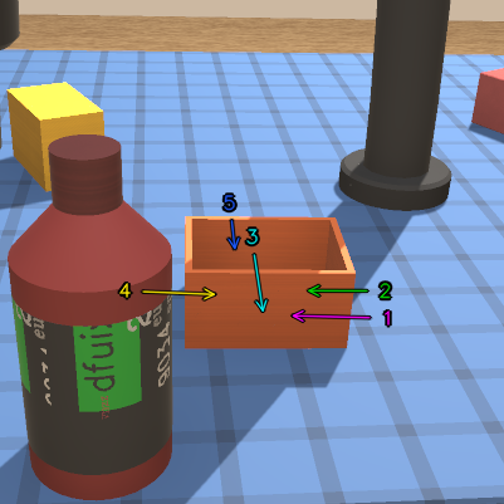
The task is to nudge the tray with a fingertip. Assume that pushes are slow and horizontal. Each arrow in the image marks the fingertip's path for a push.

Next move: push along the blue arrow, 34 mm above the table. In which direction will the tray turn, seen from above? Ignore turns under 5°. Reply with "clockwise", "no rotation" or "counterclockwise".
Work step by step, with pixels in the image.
The push goes from (231, 220) to (234, 248).
In the image, it goes mostly down.
The center of mass is at (262, 287). Projected to the push's height, it's at (264, 265).
The push's line passes left of the center of mass.
Pushing down, left of the center of mass, turns it counterclockwise.
Answer: counterclockwise
